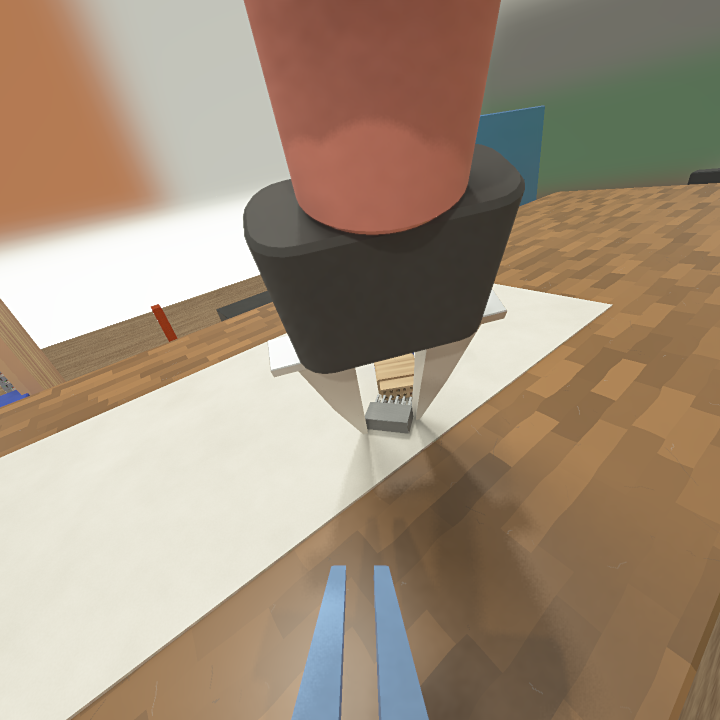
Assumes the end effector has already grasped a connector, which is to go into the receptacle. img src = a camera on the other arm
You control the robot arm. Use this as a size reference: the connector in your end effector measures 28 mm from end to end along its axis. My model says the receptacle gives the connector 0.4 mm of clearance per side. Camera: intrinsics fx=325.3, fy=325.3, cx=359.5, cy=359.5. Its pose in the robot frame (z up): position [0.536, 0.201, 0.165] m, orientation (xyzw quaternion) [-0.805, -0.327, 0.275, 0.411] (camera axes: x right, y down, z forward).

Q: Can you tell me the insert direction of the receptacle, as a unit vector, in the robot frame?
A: [-0.79, 0.61, 0.00]

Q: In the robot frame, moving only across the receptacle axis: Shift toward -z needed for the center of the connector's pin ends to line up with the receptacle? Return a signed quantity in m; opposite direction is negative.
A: 0.0002

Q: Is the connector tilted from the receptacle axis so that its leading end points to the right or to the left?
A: Right

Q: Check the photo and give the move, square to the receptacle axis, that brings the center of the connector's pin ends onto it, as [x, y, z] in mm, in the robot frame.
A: [3.7, 4.8, -0.2]

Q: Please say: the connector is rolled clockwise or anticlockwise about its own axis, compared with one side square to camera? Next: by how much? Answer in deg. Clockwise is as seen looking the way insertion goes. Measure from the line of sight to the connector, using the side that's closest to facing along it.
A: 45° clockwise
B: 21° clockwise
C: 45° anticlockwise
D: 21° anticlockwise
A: D

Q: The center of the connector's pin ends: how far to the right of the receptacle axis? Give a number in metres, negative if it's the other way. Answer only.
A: -0.0060

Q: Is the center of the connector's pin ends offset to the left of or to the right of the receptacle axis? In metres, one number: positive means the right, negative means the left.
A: -0.0060

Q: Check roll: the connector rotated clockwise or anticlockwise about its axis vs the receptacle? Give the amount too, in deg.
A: 1° anticlockwise

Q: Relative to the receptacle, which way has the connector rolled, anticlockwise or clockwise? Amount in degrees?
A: 1° anticlockwise
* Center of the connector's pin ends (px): [395, 398]
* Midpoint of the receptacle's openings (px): [401, 392]
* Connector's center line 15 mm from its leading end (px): [390, 412]
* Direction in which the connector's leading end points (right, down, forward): [0.30, -0.60, 0.74]
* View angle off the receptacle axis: 38°
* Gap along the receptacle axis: 0.0064 m
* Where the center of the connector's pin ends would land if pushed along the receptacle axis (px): [393, 393]
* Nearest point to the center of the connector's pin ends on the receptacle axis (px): [402, 397]
